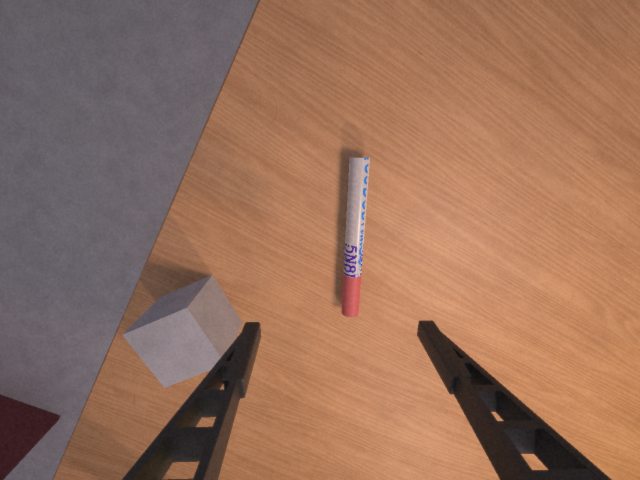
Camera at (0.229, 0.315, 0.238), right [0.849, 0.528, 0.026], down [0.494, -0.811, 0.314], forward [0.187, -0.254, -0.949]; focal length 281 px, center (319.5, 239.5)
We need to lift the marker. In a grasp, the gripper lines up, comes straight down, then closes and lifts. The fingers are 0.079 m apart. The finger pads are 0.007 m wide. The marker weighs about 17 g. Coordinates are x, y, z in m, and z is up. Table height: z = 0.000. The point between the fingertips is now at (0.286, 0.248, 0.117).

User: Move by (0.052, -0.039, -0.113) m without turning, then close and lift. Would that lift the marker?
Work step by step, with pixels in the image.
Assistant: Open fingertips: (310, 309) and (393, 309)
Their height above the table: 0.004 m
Way in: clear.
The fingers overlap it by 0.012 m from their tips.
Width at the pads: 0.015 m
Once gripped, the pads press on it head-on.
Weight: about 17 g
Center of mass: (354, 242), 0.069 m horizontally from the middle of where it's gripped
The pads can hold that.
Answer: Yes
